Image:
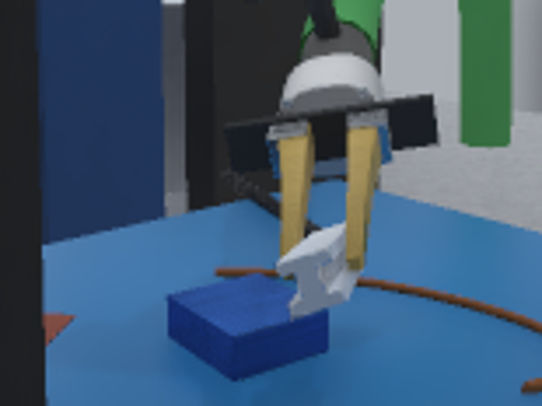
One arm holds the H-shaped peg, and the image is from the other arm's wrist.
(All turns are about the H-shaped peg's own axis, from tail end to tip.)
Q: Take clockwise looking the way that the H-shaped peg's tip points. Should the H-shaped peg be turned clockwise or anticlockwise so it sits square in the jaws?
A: Anticlockwise
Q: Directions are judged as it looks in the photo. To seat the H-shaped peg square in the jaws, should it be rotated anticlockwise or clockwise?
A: Clockwise
